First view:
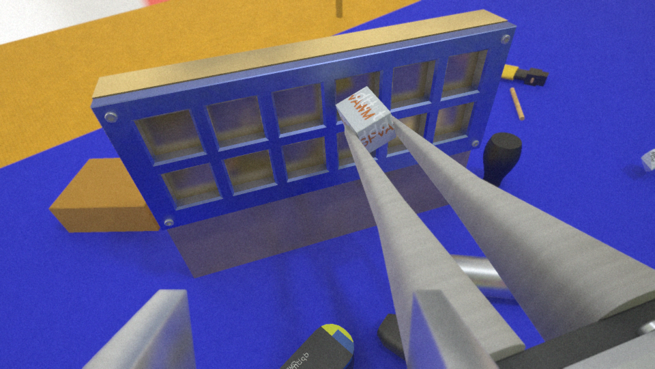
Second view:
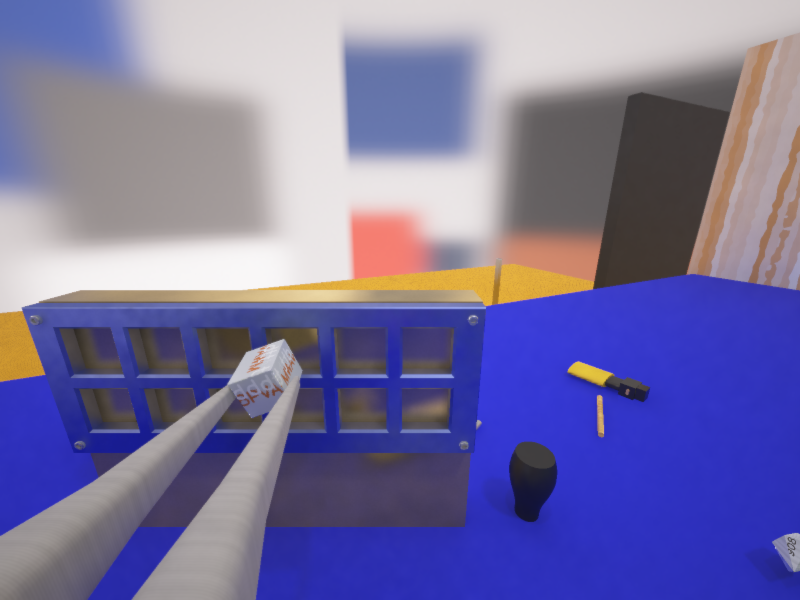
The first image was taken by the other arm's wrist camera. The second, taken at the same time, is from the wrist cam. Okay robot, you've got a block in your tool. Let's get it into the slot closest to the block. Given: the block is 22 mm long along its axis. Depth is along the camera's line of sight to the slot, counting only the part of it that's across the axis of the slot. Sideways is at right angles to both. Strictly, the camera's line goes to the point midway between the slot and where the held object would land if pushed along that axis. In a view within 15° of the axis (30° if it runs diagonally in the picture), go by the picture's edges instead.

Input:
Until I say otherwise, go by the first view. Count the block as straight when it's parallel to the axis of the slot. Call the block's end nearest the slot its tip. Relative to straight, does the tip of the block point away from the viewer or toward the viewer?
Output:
toward
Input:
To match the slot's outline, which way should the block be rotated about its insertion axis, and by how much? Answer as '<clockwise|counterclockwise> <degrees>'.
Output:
clockwise 19
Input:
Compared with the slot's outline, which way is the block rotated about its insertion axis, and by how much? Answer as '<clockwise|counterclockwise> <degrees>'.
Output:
counterclockwise 19
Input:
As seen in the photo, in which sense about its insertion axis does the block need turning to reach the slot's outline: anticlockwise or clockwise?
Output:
clockwise
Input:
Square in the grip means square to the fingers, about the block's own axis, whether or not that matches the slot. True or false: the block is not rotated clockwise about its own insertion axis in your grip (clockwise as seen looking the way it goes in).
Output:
True
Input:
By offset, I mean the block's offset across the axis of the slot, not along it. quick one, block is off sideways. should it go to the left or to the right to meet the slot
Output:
to the right
